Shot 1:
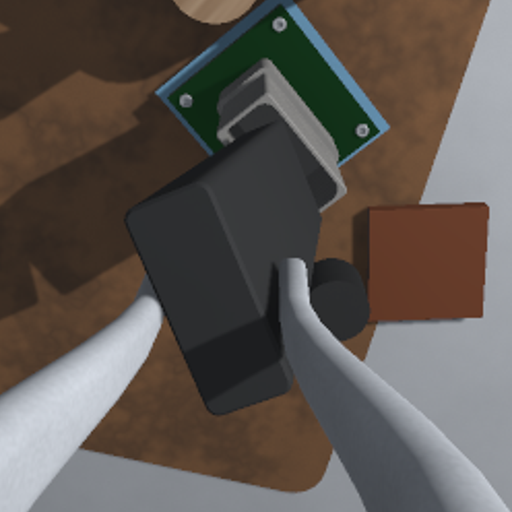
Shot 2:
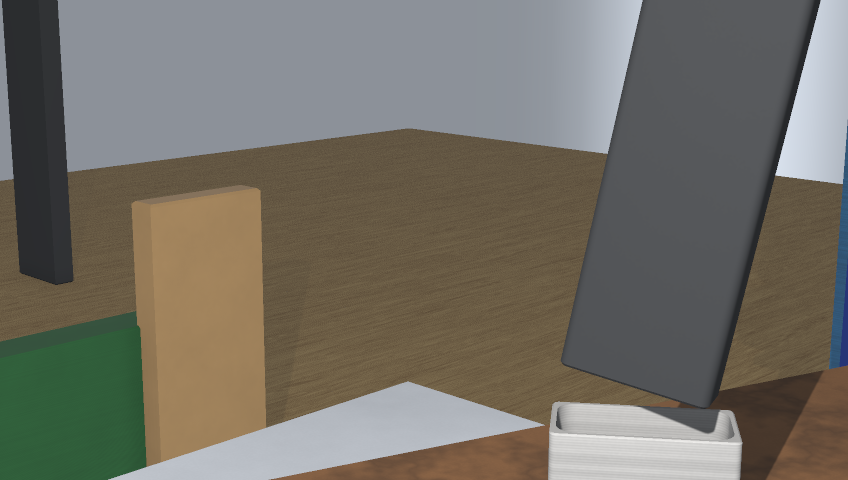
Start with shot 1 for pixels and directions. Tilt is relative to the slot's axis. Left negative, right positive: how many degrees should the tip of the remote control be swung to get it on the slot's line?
-6.0°
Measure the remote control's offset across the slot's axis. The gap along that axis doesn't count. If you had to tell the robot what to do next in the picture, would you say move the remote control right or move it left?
I'd say move it right.
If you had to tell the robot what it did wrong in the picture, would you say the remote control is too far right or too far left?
I'd say it's too far left.
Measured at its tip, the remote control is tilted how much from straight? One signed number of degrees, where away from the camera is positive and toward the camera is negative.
+8.9°
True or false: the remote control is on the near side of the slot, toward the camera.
False
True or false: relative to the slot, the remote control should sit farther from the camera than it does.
False
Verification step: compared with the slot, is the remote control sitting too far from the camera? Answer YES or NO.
YES
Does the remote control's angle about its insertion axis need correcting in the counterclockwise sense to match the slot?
Yes.
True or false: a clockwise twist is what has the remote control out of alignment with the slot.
True
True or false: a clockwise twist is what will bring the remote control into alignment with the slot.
False
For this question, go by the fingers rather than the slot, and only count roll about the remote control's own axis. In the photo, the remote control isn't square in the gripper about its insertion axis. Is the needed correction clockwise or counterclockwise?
Clockwise
